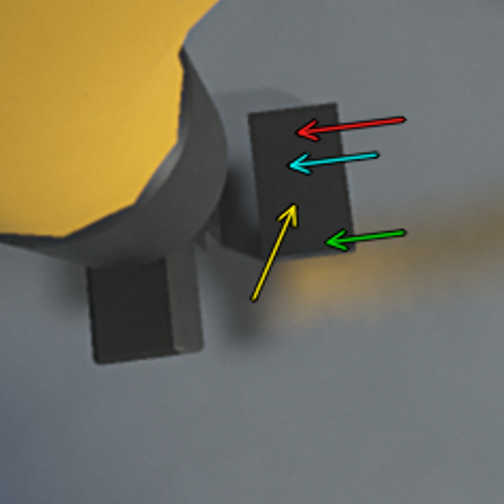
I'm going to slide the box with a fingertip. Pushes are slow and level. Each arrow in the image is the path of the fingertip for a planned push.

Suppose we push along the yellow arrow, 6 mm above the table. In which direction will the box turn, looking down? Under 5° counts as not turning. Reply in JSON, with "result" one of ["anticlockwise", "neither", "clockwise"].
{"result": "neither"}
